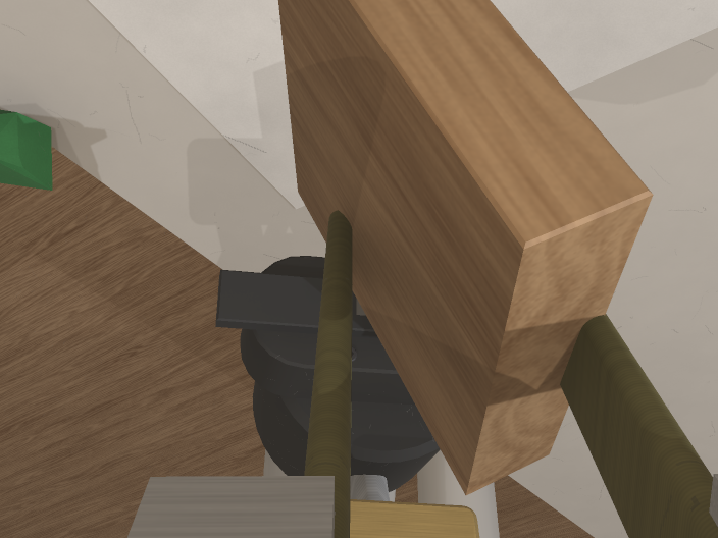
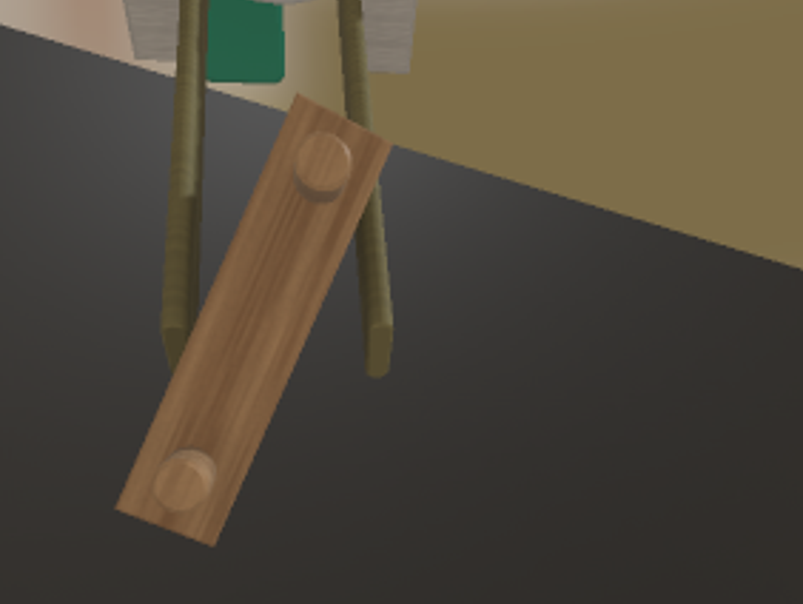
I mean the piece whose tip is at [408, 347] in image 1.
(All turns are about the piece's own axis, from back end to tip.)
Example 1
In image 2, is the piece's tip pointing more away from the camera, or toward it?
Toward
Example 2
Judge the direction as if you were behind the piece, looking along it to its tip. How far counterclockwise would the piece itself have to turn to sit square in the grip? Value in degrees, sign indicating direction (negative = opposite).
-25
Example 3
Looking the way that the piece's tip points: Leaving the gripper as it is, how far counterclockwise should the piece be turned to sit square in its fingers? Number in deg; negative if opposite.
-25
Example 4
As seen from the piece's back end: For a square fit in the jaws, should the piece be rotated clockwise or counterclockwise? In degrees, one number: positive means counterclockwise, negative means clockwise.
-25
